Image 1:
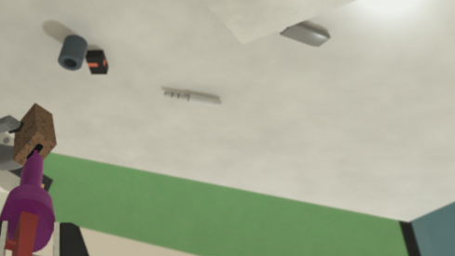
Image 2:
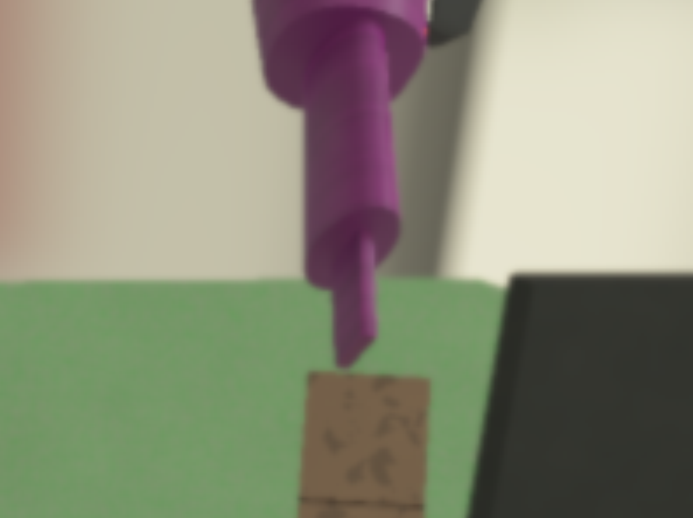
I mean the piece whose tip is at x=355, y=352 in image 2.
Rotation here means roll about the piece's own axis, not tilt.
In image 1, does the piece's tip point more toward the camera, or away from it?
away

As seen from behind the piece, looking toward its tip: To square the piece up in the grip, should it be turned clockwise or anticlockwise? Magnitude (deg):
15° anticlockwise

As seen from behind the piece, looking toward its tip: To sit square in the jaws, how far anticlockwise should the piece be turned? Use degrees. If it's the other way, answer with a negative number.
+15

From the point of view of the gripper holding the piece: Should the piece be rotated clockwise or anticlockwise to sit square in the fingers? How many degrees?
15° anticlockwise

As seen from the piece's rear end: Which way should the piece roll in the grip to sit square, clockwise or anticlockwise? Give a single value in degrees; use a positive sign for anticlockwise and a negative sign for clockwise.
+15
